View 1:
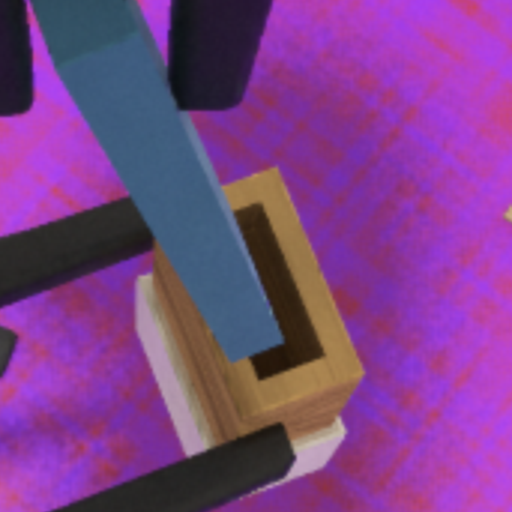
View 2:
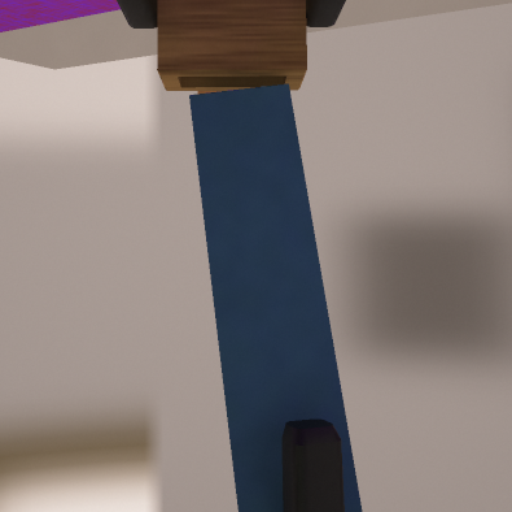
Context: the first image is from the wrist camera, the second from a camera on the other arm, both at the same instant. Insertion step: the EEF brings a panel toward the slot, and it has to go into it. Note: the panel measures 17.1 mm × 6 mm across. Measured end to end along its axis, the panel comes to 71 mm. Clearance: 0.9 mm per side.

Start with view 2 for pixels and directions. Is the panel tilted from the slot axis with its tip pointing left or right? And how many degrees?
left, 7°
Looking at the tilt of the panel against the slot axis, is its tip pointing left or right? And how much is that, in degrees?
left, 7°
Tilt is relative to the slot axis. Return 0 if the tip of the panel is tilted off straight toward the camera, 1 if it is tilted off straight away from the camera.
1
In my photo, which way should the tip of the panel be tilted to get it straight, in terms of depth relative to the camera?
Toward the camera
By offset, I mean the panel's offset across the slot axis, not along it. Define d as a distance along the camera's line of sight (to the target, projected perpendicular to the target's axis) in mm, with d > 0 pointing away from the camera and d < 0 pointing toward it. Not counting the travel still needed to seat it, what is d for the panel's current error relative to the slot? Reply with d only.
-3.3
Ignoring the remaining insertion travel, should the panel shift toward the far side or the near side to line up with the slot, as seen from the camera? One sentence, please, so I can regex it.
It should shift toward the far side.
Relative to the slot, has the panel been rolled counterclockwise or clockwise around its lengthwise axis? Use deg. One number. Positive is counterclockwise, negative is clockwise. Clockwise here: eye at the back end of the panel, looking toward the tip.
-1
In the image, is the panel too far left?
No
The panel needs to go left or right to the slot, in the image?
Left
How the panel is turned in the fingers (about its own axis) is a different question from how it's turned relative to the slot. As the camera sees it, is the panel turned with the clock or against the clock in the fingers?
against
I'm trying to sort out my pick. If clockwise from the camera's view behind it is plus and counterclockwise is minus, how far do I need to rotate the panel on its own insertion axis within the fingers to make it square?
17°
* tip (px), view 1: (230, 283)
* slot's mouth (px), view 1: (259, 290)
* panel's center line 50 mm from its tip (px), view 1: (126, 81)
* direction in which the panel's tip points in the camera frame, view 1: [0.22, 0.25, 0.94]
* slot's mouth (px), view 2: (232, 81)
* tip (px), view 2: (238, 96)
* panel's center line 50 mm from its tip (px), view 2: (282, 400)
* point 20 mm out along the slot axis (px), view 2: (233, 193)
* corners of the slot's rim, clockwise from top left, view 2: (177, 76), (286, 76), (283, 86), (181, 87)
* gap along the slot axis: 3.3 mm
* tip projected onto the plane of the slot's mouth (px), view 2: (238, 77)
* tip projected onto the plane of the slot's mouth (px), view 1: (228, 291)
